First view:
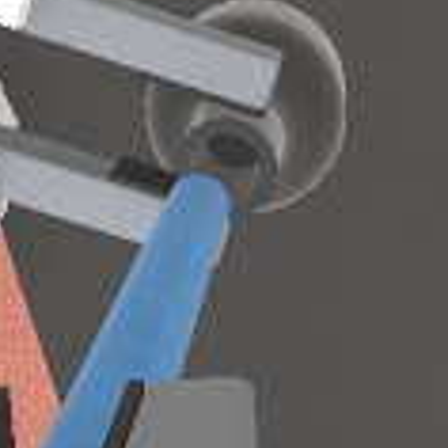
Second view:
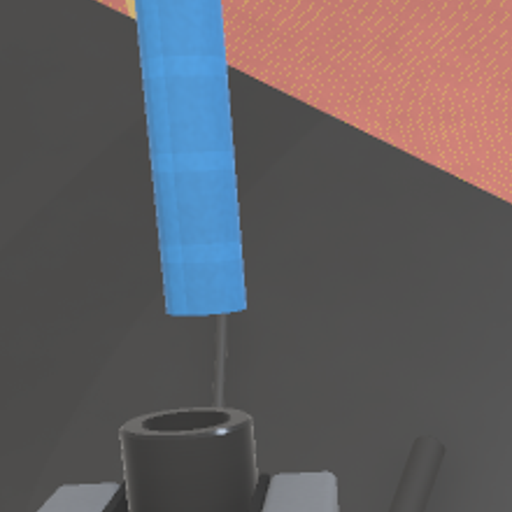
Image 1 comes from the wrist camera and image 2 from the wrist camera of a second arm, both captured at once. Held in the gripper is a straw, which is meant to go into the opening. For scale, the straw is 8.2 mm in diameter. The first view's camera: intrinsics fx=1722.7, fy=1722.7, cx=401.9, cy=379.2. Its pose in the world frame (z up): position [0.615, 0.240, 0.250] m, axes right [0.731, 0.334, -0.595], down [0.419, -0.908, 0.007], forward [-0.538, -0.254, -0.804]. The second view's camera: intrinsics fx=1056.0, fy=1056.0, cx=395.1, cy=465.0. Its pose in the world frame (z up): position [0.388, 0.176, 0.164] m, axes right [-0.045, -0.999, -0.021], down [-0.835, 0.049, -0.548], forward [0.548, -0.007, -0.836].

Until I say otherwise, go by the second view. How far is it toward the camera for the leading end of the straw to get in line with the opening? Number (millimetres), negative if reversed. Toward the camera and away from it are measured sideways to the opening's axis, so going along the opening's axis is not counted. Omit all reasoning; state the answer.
-2

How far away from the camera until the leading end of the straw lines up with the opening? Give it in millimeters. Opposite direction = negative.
+2

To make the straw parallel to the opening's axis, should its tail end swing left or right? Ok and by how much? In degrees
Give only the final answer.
0°
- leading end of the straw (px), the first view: [198, 205]
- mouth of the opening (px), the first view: [226, 169]
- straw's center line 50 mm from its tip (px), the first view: [163, 293]
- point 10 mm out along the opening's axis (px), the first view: [221, 181]
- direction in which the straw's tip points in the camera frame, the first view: [-0.04, -0.28, 0.96]
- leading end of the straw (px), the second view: [206, 310]
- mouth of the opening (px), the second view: [186, 420]
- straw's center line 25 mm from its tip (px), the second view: [182, 52]
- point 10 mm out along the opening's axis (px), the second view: [177, 328]
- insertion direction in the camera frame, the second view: [0.05, 0.96, 0.26]
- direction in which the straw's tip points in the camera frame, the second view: [0.05, 0.96, 0.26]
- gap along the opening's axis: 12 mm
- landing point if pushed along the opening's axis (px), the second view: [217, 422]
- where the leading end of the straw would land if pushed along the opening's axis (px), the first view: [205, 189]

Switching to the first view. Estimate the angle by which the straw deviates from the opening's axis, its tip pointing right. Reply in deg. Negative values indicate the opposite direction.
0

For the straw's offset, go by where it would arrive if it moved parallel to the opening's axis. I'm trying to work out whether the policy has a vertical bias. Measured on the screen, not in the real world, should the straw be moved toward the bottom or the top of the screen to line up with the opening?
Top
